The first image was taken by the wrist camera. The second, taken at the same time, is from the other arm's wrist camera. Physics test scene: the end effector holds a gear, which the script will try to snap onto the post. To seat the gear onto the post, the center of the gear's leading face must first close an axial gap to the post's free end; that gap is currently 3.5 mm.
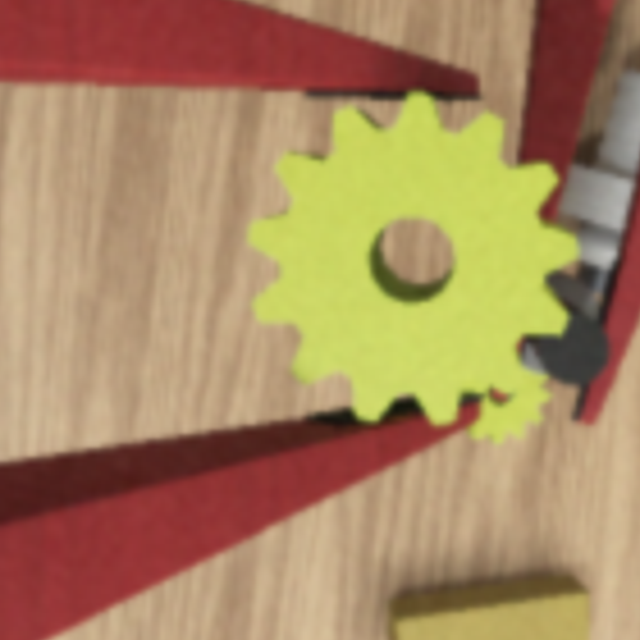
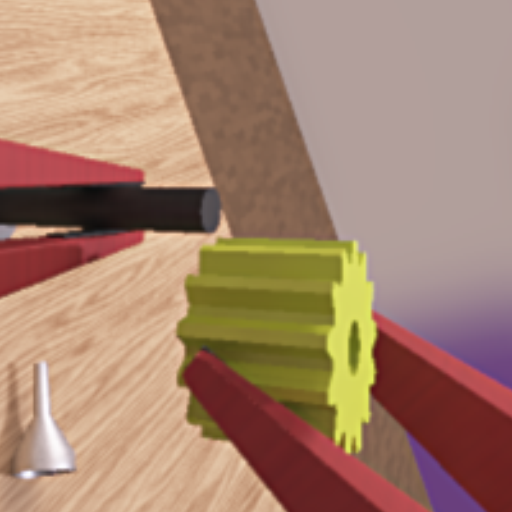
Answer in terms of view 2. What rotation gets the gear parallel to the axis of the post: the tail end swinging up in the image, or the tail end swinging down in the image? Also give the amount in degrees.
1 degree down
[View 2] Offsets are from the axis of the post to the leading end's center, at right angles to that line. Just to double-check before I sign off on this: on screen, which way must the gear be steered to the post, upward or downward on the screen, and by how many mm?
Upward, 20 mm
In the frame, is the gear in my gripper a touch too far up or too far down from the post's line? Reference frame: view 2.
down
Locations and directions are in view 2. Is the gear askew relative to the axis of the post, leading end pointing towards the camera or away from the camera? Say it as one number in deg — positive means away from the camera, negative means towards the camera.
-3
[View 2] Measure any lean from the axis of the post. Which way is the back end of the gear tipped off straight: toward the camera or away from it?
The back end is tipped away from the camera.
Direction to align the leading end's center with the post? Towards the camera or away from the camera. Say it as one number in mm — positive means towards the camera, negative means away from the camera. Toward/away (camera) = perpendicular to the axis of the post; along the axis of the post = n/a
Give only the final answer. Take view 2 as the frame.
-4
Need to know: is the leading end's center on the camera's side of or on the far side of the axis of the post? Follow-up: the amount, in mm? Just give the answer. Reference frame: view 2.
4 mm to the camera's side
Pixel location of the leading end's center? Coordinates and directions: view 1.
(420, 245)
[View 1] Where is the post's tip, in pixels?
(574, 349)
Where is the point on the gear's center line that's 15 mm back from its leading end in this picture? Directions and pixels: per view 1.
(415, 254)
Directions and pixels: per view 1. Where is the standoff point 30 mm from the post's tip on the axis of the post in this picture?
(597, 376)
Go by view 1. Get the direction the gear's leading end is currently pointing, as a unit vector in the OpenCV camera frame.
[0.01, 0.01, 1.00]
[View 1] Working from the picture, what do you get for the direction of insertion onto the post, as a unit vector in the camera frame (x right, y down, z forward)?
[0.01, 0.06, 1.00]
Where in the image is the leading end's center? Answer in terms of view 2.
(215, 335)
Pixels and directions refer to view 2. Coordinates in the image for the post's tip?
(211, 210)
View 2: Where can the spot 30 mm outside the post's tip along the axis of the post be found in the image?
(394, 215)
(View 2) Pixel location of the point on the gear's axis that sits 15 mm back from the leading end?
(308, 343)
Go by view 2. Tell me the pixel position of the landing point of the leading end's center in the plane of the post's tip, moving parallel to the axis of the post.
(195, 333)
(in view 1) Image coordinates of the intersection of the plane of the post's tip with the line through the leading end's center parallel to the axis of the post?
(421, 245)
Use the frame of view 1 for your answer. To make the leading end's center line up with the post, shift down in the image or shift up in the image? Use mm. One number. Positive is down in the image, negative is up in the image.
+12
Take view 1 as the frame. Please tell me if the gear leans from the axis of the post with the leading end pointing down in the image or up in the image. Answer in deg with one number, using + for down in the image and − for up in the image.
-3
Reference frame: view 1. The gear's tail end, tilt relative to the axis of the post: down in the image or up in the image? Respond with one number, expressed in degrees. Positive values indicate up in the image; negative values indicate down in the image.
-3
